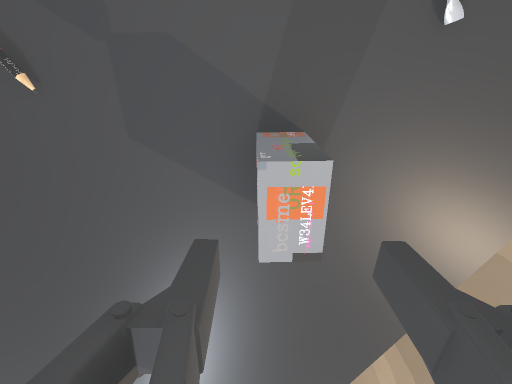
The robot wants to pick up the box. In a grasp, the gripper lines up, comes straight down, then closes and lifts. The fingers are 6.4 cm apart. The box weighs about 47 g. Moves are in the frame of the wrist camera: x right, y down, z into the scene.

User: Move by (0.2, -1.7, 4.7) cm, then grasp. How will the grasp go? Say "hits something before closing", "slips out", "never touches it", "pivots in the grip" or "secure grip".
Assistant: secure grip
